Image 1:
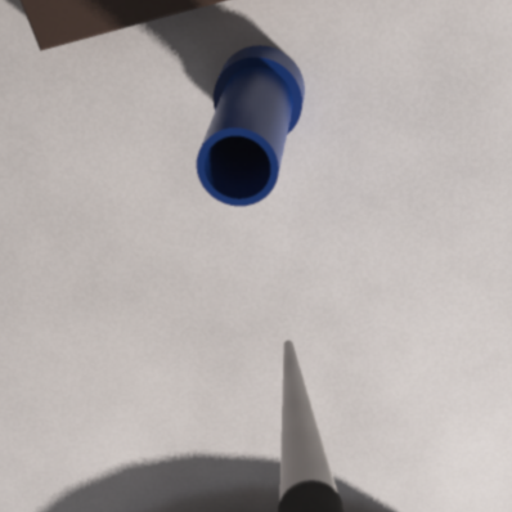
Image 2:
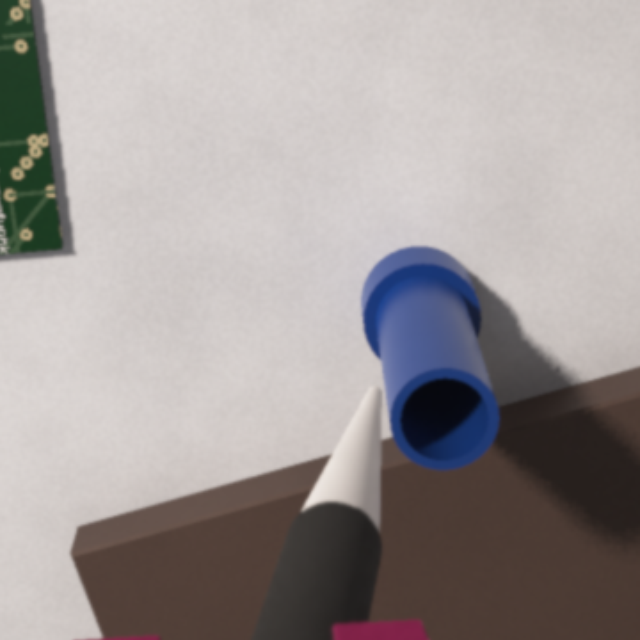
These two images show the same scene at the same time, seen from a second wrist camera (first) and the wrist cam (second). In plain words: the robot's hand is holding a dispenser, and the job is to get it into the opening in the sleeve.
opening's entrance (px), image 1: (237, 167)
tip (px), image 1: (288, 344)
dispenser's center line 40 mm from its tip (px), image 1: (308, 490)
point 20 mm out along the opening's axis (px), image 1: (225, 206)
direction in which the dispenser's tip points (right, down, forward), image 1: [-0.18, -0.48, 0.86]
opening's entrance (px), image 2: (444, 419)
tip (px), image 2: (375, 392)
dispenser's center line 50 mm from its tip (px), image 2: (326, 573)
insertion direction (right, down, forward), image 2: [0.03, -0.34, 0.94]
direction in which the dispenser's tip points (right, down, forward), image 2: [0.15, -0.30, 0.94]
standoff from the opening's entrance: 36.2 mm
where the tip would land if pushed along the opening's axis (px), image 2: (363, 298)
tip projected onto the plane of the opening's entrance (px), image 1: (300, 257)
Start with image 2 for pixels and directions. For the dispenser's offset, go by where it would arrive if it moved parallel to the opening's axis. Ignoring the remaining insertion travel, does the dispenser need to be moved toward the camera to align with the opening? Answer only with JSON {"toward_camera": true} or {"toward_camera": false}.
{"toward_camera": false}
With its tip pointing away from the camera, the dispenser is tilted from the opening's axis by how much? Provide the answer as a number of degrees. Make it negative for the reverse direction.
+3
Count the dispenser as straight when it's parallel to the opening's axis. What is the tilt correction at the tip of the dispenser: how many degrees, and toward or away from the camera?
3° toward the camera
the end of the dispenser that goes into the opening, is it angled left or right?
right
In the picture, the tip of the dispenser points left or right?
right
